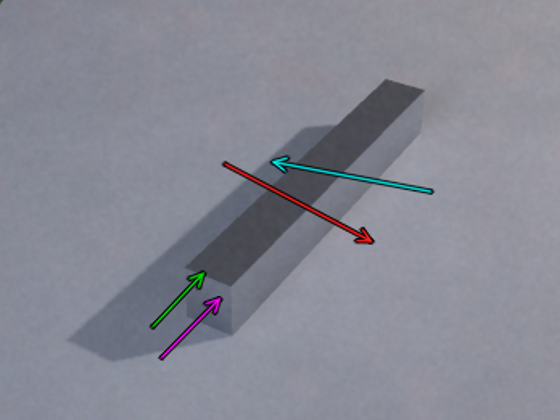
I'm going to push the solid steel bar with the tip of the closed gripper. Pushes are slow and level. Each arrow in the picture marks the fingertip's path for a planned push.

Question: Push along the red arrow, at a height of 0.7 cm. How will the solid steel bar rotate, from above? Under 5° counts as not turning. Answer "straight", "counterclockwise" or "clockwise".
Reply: counterclockwise
